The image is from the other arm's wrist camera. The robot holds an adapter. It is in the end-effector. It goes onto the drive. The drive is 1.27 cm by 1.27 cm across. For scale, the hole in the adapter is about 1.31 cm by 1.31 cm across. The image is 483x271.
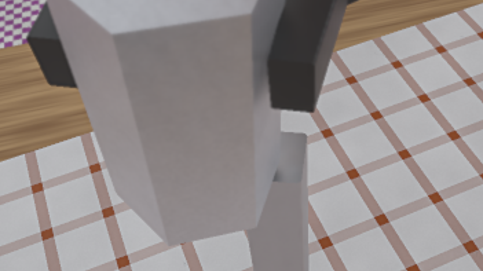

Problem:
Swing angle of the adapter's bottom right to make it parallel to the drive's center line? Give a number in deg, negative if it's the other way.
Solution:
4
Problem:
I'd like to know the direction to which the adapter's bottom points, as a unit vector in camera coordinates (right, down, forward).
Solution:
[-0.03, 0.60, 0.80]
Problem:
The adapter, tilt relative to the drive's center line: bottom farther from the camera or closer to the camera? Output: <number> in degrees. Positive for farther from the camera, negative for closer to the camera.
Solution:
1
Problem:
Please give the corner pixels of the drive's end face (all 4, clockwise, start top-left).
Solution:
(246, 129), (307, 133), (301, 183), (236, 178)
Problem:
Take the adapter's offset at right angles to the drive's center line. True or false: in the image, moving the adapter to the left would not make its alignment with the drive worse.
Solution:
False
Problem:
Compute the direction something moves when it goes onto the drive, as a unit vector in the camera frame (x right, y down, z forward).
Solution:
[0.03, 0.60, 0.80]
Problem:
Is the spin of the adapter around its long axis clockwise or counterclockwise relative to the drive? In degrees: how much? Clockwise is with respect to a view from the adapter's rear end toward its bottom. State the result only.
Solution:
8° clockwise
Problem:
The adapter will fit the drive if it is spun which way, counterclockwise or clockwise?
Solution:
counterclockwise
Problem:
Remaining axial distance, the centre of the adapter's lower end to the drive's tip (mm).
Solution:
2.4 mm
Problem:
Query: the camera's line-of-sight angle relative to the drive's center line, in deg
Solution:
38
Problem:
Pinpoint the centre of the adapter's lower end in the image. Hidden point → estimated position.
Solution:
(199, 177)
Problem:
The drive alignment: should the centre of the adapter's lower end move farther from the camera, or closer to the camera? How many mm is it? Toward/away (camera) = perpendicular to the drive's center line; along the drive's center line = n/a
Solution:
4.2 mm farther
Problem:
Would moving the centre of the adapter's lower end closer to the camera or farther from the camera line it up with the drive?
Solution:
Farther
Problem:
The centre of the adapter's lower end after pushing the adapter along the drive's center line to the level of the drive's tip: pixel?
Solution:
(201, 184)
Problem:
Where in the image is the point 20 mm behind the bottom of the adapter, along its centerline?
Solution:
(189, 106)
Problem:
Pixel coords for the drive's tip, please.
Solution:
(272, 155)
